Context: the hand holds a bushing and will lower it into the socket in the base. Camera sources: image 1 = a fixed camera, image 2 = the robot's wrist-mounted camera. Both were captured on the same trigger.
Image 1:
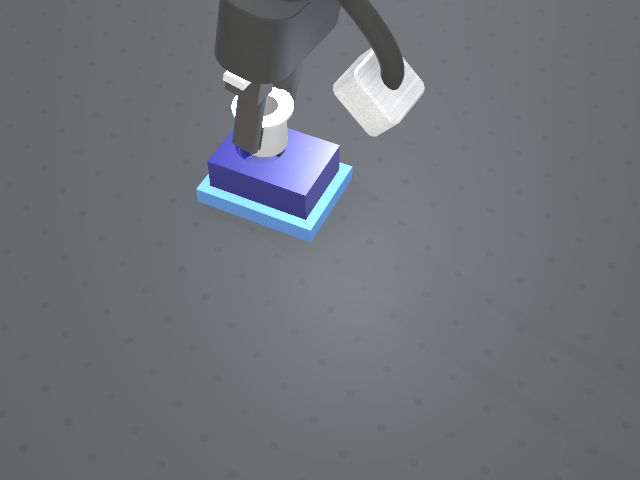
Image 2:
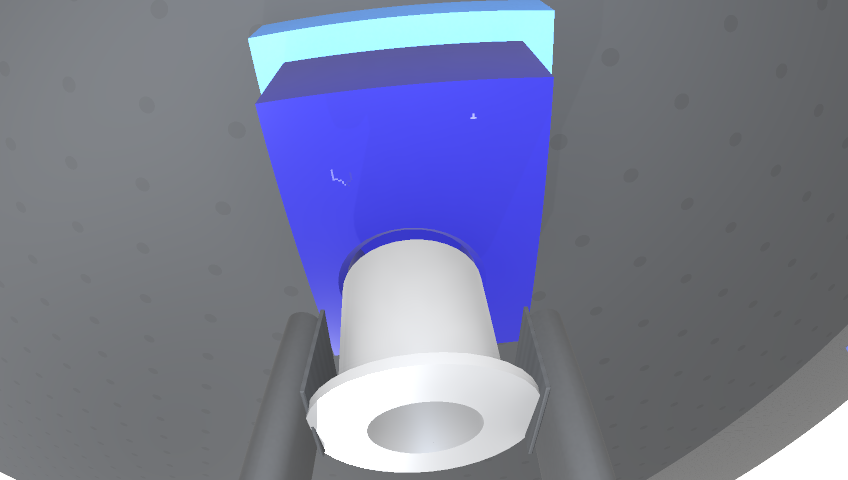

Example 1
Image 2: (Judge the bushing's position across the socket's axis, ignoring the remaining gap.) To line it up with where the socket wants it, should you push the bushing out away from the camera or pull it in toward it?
Push out
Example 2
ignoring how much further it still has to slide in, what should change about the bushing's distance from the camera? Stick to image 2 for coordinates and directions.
make it farther
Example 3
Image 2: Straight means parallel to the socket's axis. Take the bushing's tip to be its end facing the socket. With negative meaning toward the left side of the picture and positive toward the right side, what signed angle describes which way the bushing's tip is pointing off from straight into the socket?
-2°
